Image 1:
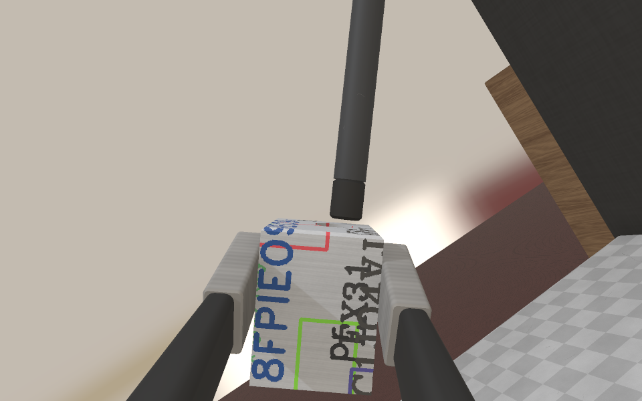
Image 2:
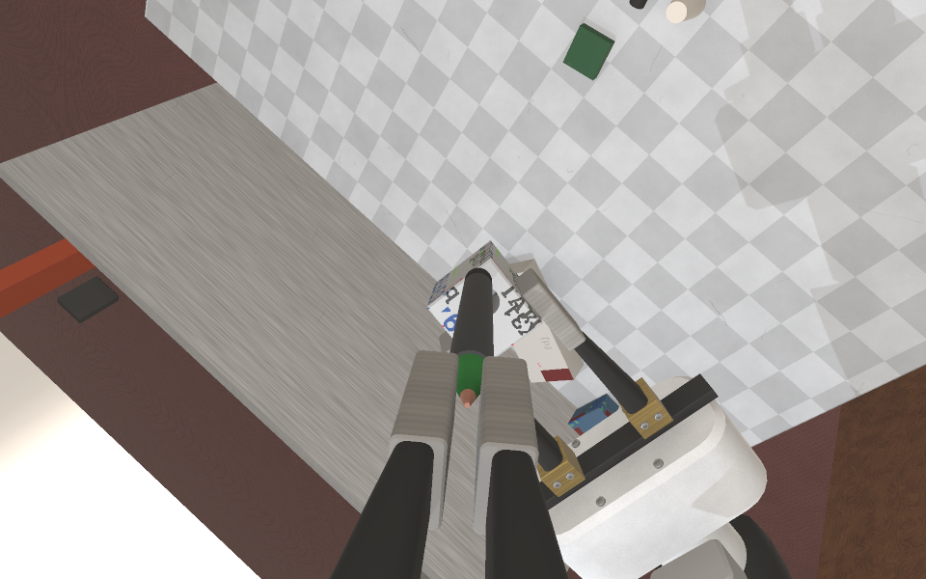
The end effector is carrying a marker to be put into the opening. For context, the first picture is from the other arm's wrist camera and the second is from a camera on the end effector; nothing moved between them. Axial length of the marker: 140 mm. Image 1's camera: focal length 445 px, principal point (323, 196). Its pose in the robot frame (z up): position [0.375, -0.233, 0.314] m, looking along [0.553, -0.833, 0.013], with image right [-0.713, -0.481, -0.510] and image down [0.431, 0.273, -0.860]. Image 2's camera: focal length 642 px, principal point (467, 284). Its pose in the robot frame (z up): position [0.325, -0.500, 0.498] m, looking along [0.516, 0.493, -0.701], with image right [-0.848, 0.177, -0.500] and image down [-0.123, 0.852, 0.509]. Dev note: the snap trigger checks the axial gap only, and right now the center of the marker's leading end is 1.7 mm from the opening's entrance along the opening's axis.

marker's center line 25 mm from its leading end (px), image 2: (477, 292)

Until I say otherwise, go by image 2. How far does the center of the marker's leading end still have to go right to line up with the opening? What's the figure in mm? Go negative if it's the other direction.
3
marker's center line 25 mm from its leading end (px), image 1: (352, 149)
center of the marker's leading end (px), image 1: (345, 219)

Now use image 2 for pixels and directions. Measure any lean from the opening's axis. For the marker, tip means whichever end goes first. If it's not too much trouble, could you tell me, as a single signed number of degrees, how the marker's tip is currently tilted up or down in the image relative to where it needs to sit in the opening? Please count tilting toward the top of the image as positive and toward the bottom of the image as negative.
-3°

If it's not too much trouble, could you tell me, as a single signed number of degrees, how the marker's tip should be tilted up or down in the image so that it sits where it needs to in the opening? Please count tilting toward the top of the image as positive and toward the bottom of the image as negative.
+3°
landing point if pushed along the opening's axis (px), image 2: (478, 279)
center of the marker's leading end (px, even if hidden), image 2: (478, 280)

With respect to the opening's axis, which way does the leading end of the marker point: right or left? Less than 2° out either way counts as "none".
none
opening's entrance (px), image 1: (334, 225)
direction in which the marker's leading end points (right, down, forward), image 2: [0.03, -0.19, 0.98]
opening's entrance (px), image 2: (484, 301)
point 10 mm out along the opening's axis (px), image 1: (336, 195)
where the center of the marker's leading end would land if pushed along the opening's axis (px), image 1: (345, 223)
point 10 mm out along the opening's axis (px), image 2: (484, 308)

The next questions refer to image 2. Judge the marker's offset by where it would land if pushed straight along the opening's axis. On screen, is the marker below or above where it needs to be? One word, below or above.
above

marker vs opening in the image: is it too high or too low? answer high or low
high

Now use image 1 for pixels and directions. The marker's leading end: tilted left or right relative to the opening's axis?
left

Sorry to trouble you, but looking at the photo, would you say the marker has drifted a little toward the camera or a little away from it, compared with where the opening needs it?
away

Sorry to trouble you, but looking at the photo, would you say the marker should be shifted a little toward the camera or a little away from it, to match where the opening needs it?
toward
